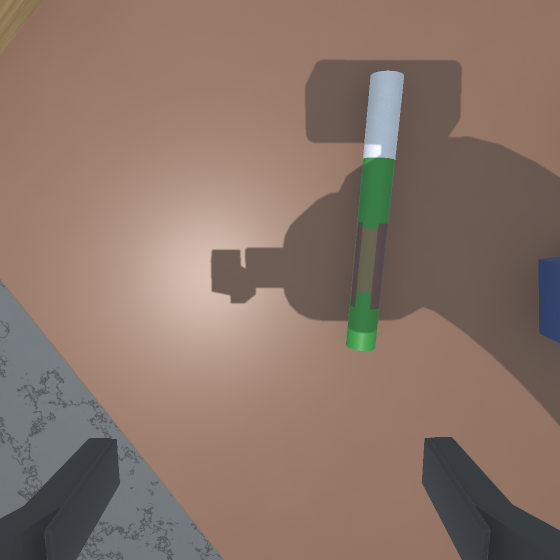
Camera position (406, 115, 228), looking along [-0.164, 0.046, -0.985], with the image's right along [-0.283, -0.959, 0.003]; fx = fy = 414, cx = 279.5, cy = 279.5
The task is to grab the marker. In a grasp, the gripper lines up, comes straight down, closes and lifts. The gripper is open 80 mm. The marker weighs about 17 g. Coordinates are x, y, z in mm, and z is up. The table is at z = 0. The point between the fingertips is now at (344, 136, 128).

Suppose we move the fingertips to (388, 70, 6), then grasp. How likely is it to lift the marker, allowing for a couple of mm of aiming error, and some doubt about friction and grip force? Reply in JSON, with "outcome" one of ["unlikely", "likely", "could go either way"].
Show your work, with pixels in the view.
Open fingertips: (295, 216) and (446, 216)
Their height above the table: 6 mm
Way in: clear.
The fingers overlap it by 10 mm from their tips.
Width at the pads: 16 mm
Once gripped, the pads press on it head-on.
Weight: about 17 g
Center of mass: (373, 217), 1 mm horizontally from the middle of where it's gripped
The pads can hold that.
Answer: {"outcome": "likely"}
